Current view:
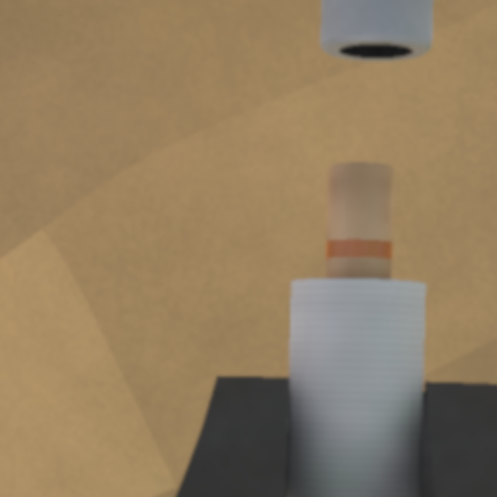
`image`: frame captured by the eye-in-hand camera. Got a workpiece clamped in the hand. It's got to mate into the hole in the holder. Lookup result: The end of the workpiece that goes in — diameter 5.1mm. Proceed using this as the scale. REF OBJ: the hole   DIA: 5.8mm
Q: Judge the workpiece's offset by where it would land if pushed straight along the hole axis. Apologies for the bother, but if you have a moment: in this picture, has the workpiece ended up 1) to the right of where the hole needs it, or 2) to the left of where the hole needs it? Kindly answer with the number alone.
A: 2
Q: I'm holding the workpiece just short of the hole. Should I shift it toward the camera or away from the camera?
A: I should shift it away from the camera.
